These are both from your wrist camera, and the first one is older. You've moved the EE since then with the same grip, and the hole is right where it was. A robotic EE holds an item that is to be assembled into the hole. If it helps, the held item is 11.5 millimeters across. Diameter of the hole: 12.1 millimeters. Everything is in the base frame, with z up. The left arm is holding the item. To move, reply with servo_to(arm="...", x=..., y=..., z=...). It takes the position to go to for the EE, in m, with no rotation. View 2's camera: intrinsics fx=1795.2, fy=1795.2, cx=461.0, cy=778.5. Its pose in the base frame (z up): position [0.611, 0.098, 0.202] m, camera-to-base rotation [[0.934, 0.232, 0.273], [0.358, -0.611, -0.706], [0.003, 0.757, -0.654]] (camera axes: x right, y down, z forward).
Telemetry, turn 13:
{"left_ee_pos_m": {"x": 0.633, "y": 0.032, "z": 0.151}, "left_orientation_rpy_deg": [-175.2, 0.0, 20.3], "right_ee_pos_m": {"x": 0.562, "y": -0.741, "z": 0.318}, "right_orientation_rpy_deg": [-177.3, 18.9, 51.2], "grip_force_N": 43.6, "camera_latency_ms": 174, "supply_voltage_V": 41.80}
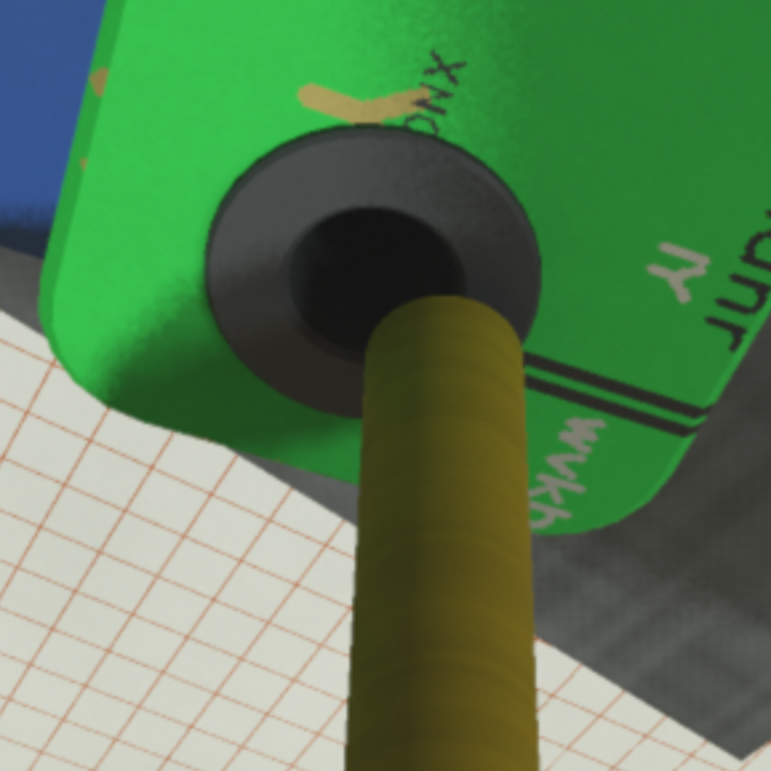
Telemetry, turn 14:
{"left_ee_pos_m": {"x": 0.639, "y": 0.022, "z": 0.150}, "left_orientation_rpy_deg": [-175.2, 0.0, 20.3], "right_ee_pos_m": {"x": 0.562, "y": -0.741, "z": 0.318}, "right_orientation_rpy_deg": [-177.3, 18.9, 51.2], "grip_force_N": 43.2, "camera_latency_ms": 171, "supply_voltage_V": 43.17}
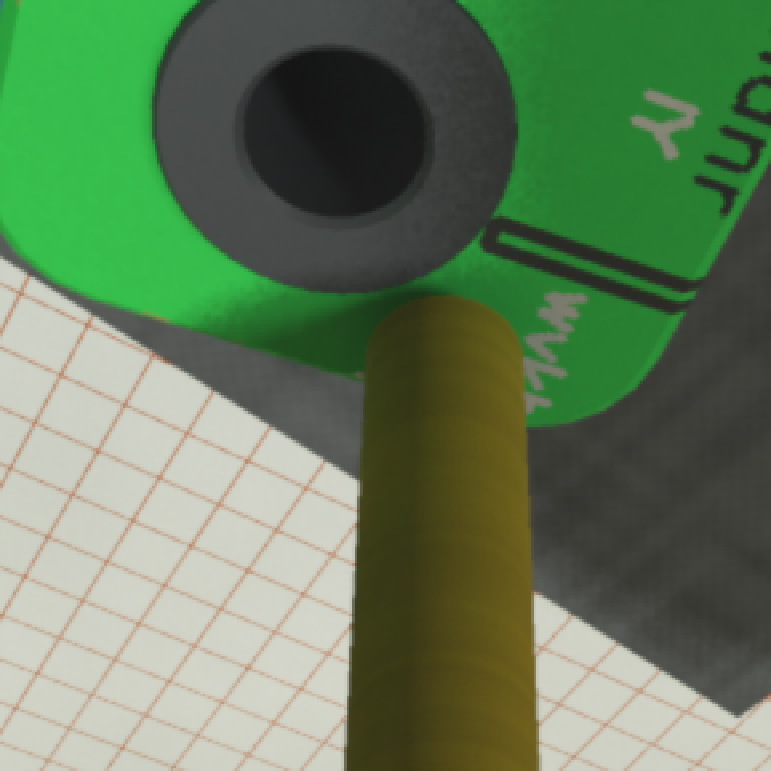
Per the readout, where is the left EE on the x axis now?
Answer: 0.639 m

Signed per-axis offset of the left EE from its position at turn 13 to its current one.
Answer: {"x": 0.006, "y": -0.010, "z": -0.001}

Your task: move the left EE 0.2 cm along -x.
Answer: servo_to(arm="left", x=0.637, y=0.022, z=0.150)
